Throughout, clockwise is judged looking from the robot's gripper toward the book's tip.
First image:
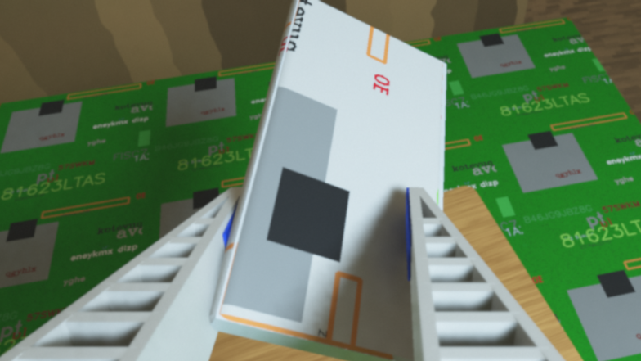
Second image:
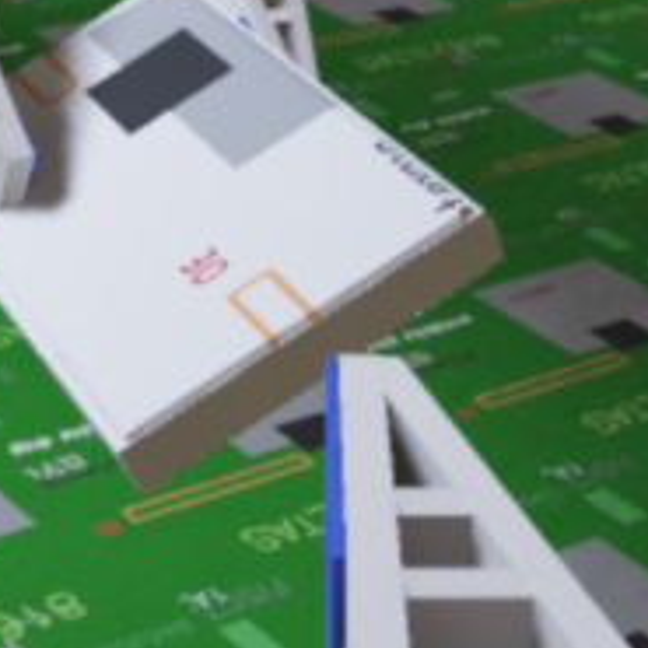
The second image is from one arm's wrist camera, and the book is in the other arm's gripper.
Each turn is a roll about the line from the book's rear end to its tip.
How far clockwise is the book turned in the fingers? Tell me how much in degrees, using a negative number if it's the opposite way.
+28
